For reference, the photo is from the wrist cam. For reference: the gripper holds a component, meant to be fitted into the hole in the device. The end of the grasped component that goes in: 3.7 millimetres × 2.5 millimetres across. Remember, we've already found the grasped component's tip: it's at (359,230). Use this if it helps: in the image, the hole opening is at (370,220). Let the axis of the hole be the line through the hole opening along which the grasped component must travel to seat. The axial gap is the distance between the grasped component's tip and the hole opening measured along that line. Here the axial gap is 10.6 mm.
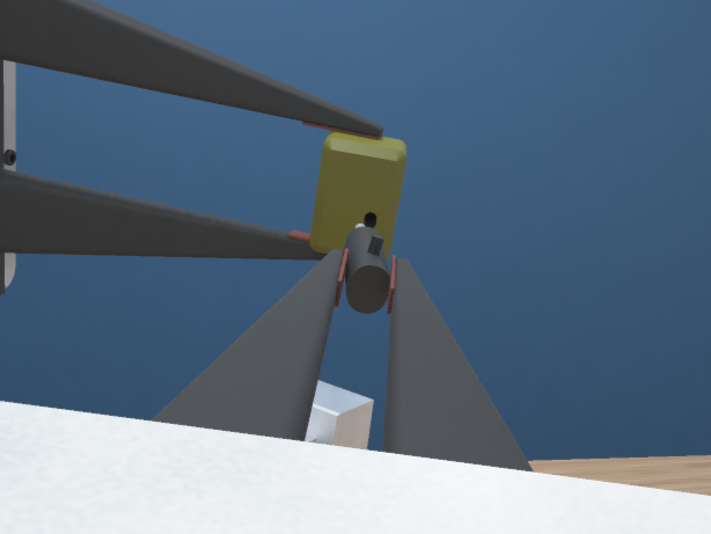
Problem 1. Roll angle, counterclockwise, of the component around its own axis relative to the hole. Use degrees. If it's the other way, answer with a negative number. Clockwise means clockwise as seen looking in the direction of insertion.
-7
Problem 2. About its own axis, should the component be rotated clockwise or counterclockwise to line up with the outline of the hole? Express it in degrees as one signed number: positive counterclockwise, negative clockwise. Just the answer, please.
7
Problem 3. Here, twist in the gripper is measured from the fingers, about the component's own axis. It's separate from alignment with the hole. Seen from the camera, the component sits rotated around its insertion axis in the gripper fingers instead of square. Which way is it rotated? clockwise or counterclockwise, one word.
clockwise
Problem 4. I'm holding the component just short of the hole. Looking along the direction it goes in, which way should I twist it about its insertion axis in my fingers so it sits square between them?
Counterclockwise
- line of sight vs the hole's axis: 16 deg
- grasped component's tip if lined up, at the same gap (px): (368,232)
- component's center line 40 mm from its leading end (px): (368,288)
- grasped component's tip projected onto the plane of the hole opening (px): (361,218)
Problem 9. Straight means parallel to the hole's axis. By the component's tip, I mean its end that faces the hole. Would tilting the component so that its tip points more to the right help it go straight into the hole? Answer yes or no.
yes
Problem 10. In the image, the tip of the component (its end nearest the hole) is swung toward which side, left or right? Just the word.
left
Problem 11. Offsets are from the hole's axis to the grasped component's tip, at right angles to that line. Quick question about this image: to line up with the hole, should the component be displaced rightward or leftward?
It should be displaced rightward.
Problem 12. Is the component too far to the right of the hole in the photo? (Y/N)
N
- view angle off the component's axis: 17 deg
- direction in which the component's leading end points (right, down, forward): [-0.08, -0.41, 0.91]
